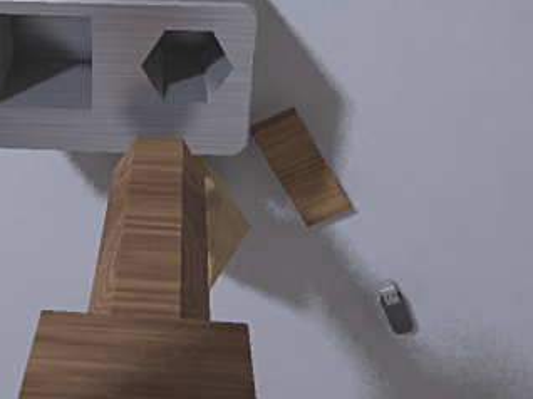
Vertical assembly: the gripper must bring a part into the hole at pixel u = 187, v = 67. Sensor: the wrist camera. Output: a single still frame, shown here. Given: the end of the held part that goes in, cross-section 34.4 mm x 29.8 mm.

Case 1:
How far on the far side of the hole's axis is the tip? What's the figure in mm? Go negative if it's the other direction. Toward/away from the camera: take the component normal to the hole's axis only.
+33
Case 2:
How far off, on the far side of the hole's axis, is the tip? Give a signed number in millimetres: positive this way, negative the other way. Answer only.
+33
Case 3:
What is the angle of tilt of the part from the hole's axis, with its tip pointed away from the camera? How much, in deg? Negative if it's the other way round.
+2
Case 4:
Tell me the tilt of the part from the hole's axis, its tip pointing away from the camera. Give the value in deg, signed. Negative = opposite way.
+2
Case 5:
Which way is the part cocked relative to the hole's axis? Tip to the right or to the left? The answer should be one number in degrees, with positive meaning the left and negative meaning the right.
-2
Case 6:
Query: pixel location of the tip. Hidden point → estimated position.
(159, 170)
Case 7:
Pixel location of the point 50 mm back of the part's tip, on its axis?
(152, 265)
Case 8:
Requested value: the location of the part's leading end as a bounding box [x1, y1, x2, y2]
[119, 137, 199, 201]
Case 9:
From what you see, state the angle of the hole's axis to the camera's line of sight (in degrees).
27 deg
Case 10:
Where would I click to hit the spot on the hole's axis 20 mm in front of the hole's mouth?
(189, 92)
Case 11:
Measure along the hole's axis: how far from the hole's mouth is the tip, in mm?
20 mm
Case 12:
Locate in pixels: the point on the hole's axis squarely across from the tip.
(189, 93)
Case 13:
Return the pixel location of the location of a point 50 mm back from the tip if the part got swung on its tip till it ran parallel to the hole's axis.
(159, 269)
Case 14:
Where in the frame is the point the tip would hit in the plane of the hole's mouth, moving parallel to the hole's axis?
(159, 139)
